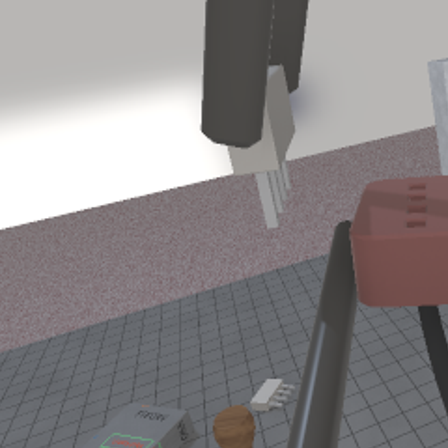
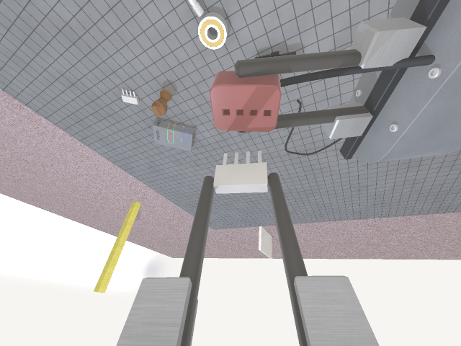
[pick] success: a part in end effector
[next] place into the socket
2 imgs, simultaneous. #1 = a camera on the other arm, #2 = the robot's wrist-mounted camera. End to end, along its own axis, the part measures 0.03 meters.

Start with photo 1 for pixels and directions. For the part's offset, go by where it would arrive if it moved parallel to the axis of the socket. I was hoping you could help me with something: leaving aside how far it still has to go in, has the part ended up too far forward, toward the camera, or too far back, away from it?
back

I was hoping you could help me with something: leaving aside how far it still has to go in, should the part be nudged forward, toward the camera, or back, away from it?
forward

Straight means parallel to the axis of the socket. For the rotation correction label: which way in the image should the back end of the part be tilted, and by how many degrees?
Right, 2°

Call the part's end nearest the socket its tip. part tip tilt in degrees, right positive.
2

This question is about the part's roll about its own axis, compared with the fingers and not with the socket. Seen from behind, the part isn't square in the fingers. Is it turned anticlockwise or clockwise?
anticlockwise

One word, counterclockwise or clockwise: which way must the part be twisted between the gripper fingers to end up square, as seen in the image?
clockwise

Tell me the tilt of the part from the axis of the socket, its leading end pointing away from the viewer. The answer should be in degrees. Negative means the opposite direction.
2

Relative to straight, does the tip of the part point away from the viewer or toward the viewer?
away

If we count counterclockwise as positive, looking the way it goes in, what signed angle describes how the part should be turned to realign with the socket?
-8°

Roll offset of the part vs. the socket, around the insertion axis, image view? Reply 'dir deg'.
ccw 8

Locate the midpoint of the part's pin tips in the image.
[280, 205]

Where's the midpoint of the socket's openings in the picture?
[416, 202]

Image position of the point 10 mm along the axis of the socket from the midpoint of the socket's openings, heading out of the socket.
[413, 160]

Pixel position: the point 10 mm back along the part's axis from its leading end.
[272, 165]

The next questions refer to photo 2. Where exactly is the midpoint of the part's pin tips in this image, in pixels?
[242, 153]

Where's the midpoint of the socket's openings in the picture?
[246, 113]

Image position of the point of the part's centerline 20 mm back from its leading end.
[241, 175]

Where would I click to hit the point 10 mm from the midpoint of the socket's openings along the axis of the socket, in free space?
[245, 123]

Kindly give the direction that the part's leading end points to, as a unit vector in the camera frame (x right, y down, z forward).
[0.08, -0.79, 0.60]

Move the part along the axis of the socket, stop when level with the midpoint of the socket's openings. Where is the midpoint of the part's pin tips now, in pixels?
[242, 152]

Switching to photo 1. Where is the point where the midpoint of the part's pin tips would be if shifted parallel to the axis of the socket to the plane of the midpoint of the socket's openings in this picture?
[281, 208]
